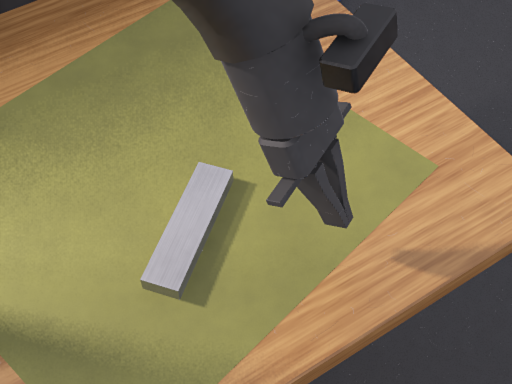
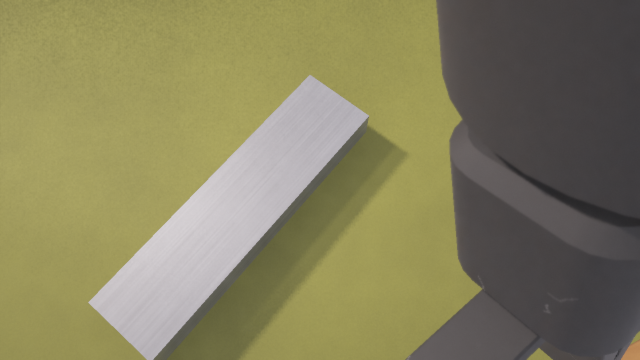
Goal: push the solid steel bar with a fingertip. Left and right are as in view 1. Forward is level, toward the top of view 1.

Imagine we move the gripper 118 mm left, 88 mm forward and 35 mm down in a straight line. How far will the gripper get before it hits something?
About 109 mm
